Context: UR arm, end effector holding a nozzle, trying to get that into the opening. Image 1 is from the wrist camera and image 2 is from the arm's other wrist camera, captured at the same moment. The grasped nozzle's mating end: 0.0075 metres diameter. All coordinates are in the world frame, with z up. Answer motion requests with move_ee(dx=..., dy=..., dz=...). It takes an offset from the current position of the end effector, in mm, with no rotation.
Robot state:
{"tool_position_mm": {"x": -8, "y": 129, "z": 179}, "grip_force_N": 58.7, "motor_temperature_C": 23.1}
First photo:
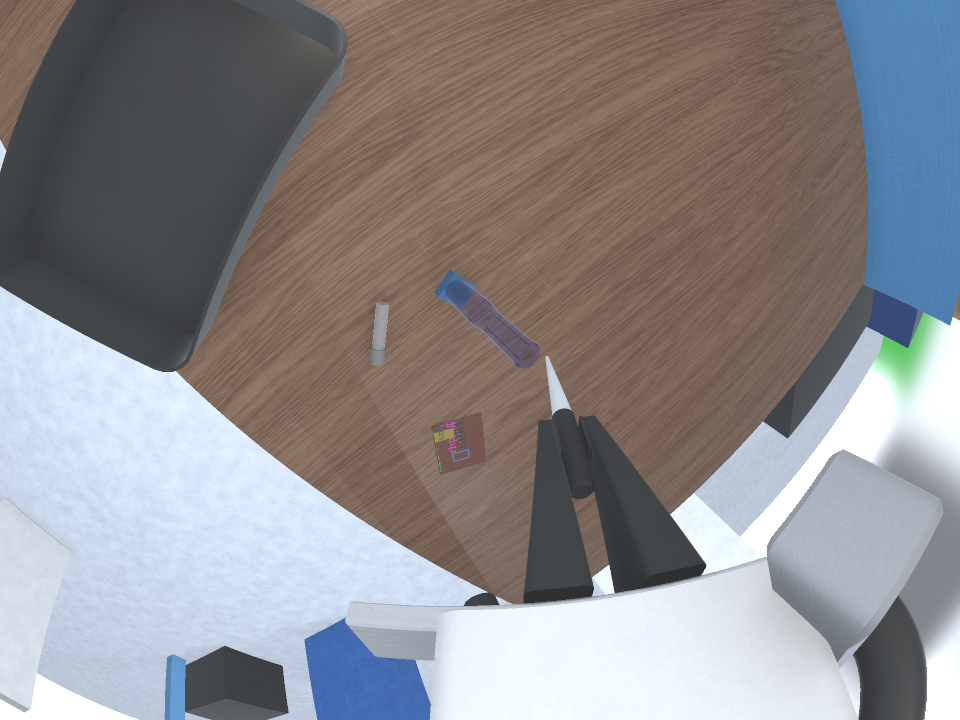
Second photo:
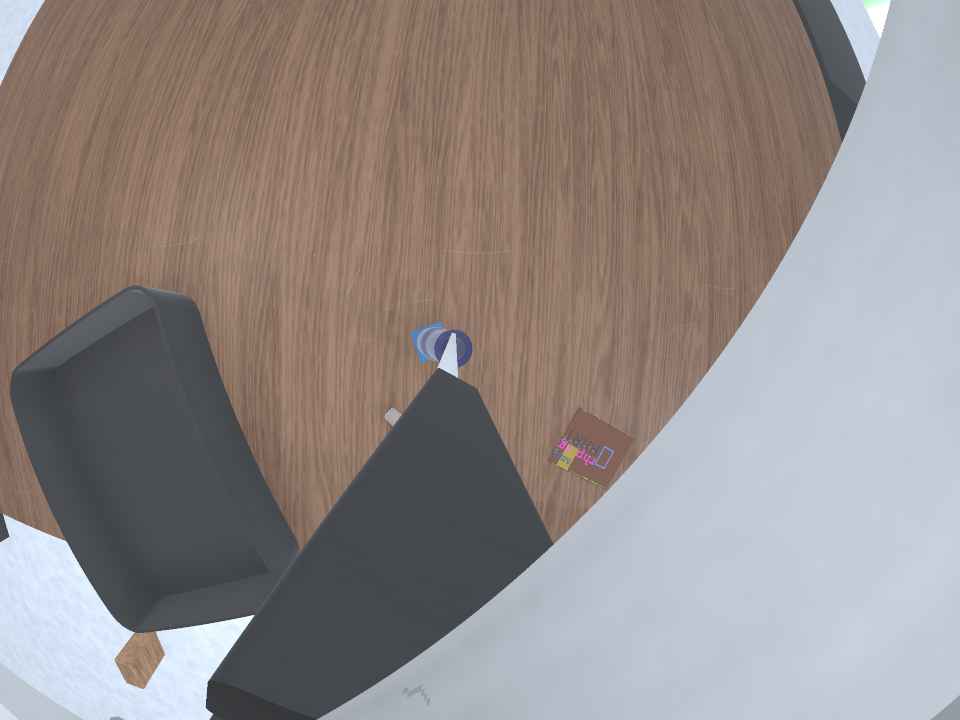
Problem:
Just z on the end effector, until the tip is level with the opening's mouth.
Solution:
move_ee(dx=0, dy=0, dz=-12)
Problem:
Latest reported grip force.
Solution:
58.7 N
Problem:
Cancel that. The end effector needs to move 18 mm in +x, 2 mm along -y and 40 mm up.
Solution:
move_ee(dx=18, dy=-2, dz=40)
